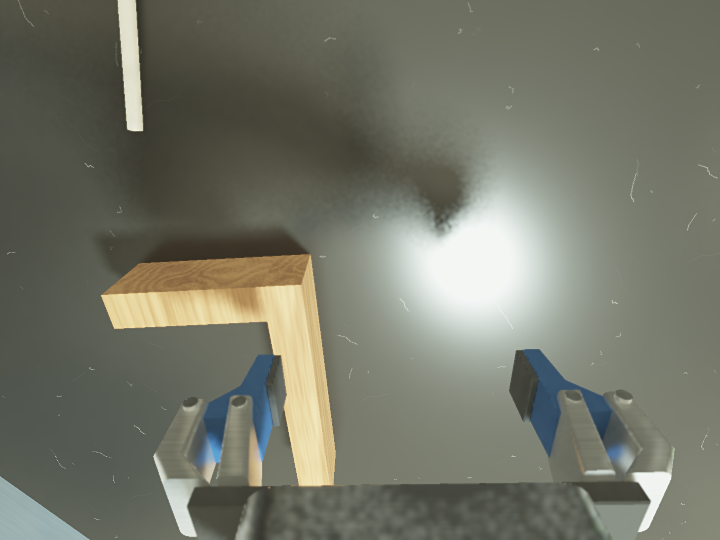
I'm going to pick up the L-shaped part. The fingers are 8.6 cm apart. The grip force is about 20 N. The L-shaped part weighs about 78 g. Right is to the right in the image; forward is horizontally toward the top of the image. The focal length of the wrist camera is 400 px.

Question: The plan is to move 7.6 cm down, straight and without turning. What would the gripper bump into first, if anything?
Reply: The L-shaped part

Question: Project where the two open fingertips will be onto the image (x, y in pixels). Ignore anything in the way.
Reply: [308, 282] and [465, 278]

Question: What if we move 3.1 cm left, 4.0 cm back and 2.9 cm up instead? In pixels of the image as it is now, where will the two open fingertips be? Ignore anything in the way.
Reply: [192, 517] and [432, 514]

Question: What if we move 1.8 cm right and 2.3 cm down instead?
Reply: [335, 339] and [535, 335]

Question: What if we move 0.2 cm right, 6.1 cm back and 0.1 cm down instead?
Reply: [300, 478] and [491, 476]

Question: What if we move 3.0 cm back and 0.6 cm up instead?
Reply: [288, 444] and [504, 441]

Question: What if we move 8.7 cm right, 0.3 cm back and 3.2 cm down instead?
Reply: [489, 334] and [681, 330]

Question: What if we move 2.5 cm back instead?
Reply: [289, 423] and [501, 420]

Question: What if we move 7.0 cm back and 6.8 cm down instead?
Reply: [313, 390] and [455, 387]

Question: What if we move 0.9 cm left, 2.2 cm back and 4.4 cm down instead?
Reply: [286, 350] and [457, 346]
